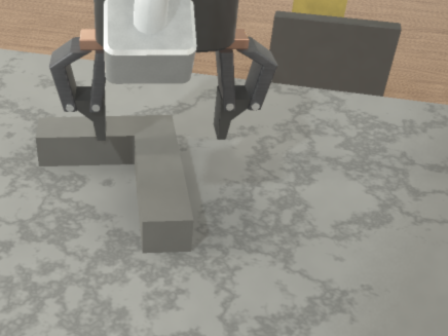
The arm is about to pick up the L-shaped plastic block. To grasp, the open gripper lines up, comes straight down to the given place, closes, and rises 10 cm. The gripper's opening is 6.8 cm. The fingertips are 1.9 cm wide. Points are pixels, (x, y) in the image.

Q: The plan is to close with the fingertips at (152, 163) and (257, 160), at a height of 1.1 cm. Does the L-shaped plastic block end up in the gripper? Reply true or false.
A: false
